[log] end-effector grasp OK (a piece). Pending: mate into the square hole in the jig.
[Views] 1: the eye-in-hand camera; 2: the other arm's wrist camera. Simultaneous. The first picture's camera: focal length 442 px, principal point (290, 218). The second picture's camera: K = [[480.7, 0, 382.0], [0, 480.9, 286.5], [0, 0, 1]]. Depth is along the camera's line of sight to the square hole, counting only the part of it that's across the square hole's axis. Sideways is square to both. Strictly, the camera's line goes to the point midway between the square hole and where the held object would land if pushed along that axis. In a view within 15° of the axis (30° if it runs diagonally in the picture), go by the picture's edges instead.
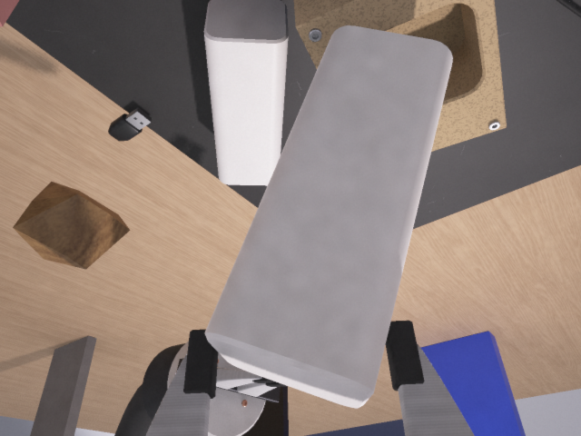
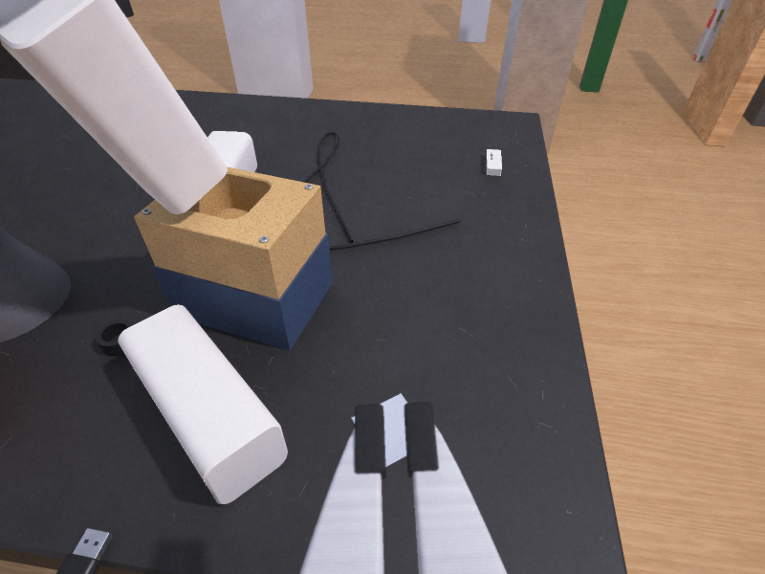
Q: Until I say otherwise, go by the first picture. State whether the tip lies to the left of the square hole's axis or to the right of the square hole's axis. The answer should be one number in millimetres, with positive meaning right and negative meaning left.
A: -14.2
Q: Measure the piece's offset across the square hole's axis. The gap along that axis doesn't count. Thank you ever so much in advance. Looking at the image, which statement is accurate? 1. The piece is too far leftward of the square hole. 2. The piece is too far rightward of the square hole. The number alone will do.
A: 1
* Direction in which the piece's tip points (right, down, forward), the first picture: [0.32, -0.84, 0.43]
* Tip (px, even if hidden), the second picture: (185, 178)
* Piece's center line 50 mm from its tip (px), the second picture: (133, 115)
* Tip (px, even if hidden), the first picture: (385, 78)
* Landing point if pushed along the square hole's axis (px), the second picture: (192, 201)
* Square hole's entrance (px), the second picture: (226, 193)
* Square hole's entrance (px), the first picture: (422, 68)
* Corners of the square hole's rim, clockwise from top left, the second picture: (175, 206), (216, 170), (275, 182), (238, 220)
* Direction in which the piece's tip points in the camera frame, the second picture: [0.15, 0.42, 0.90]
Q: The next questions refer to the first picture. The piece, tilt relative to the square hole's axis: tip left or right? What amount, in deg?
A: Right, 22°
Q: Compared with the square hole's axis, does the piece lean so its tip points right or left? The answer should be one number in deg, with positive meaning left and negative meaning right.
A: -22
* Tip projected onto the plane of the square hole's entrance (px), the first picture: (378, 52)
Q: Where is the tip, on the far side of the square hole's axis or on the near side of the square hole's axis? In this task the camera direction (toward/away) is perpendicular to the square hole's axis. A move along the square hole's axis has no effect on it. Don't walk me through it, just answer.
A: Near side
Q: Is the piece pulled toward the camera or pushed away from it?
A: pulled
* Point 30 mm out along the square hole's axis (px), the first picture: (439, 118)
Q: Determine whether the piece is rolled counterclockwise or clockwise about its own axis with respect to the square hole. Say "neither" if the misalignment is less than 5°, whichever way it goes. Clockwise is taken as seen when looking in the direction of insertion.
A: Clockwise
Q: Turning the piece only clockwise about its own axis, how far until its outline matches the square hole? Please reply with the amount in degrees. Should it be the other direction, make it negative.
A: -23
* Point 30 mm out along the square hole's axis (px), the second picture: (215, 149)
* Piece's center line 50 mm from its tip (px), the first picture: (349, 188)
